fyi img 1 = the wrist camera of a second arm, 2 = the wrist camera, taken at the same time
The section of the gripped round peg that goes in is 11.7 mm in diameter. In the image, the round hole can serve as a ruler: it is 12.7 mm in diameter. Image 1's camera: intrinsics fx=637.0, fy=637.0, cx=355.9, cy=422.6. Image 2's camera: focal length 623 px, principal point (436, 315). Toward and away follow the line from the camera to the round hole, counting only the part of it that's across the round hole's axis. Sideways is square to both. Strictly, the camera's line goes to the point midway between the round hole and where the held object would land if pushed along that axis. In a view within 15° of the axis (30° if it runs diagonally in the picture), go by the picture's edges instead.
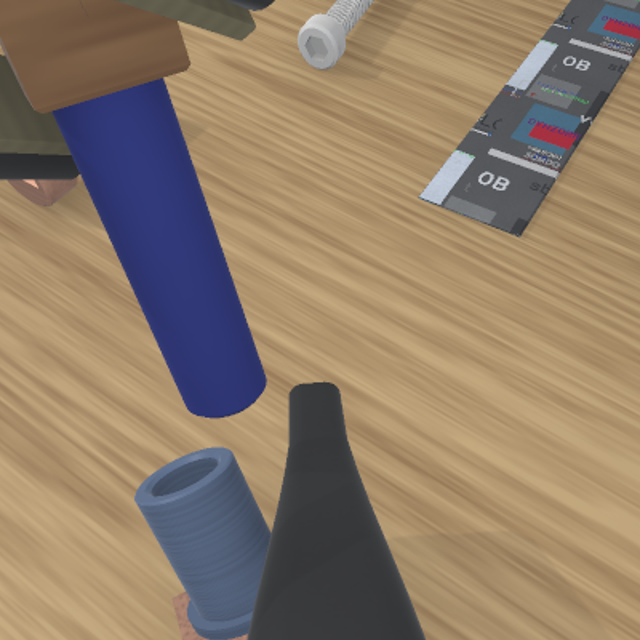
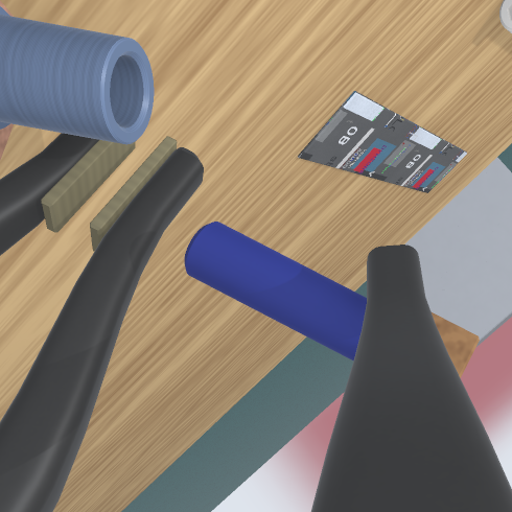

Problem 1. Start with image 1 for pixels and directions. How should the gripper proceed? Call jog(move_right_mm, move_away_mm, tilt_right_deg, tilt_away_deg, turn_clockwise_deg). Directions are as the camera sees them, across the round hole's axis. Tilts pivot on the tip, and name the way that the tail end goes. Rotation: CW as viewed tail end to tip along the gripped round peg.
jog(-11.3, 23.0, -2, 17, 0)
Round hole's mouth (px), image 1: (183, 473)
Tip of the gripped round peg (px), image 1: (228, 396)
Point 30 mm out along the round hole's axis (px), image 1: (101, 316)
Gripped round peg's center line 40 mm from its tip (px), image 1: (103, 83)
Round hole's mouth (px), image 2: (130, 92)
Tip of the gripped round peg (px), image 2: (200, 246)
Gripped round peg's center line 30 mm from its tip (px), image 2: (339, 318)
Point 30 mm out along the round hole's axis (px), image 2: (293, 122)
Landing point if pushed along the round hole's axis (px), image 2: (119, 232)
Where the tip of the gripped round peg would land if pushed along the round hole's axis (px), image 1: (271, 488)
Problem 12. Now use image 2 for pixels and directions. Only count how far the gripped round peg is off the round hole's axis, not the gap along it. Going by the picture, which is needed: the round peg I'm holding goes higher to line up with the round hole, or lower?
higher
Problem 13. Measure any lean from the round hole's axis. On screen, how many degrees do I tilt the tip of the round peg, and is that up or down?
16°, down
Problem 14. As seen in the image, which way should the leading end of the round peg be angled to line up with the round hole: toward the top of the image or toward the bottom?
bottom
